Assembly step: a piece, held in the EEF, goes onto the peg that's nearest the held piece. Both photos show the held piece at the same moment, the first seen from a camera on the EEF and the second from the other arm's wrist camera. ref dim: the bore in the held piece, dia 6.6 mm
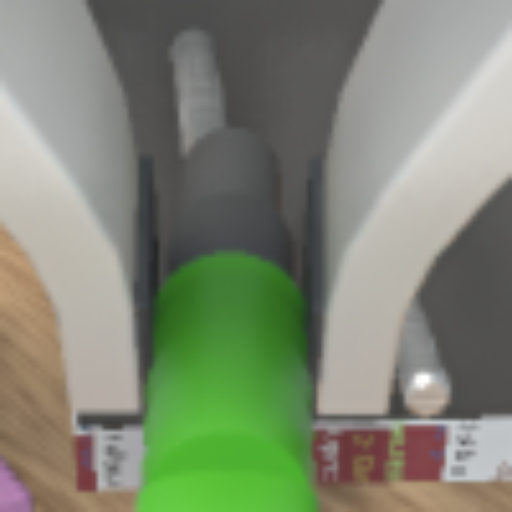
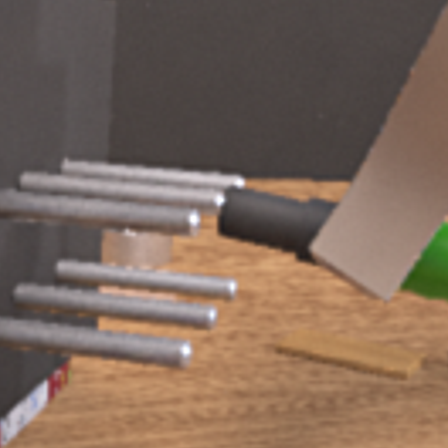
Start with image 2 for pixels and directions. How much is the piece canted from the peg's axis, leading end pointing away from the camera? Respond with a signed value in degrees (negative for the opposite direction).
+2

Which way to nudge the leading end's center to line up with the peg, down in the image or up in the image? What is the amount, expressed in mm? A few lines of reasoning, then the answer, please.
Leading end at (224, 210), peg at (198, 223)
Gap along the axis ≈ 5.1 mm
Pushed straight on, it lands at (200, 207)
Its miss has a component of 16.0 px up in the image
Scale that way ≈ 4.81 px/mm
Offset = 16.0 / 4.81 = 3.3 mm
Final answer: Down, 3.3 mm

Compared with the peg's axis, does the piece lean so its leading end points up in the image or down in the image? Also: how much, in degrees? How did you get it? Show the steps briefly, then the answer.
Leading end at (224, 210)
30 mm back along its center line: (367, 243)
If it were straight, that would be at (370, 224)
The difference has a component of 19.8 px down in the image
At about 4.96 px/mm, that's 19.8 / 4.96 = 4.0 mm
Its tail end leans asin(4.0 / 30) = 8° that way, so its leading end points up in the image
Final answer: Up, 8°

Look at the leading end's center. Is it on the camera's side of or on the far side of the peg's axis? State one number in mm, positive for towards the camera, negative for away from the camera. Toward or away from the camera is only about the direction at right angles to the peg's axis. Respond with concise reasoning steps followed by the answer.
Image 2: leading end at (224, 210), peg at (198, 223)
Image 1: leading end at (231, 174), peg at (212, 185)
Let g be the gap along the axis, d the offset away from image 2's camera, and s the offset downward in image 2
s ≈ -3.3 mm
In image 2 it looks 5.2 mm out along the axis: 0.98 g + 0.19 d = 5.2
In image 1 it looks 2.3 mm across the axis (right is positive): 0.95 d - 0.31 s = 2.3
Solving: g = 5.0 mm, d = 1.3 mm
Final answer: -1.3
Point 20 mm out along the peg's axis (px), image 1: (221, 254)
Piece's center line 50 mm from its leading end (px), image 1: (228, 439)
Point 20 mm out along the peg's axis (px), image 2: (294, 233)
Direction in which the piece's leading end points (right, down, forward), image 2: [-0.95, -0.21, 0.22]
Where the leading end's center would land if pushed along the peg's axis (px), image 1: (228, 158)

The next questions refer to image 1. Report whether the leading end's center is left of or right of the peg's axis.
Right
